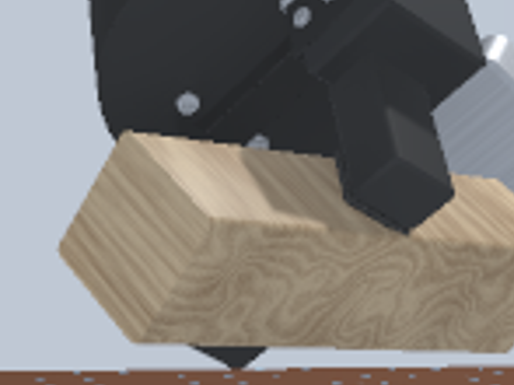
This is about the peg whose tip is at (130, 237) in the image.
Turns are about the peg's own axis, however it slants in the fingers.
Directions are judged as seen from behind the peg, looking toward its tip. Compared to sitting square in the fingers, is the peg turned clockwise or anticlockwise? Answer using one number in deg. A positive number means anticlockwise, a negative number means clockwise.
-16
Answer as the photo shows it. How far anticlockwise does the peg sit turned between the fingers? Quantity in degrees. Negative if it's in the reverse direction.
16
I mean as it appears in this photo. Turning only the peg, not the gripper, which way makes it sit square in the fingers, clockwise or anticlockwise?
Clockwise
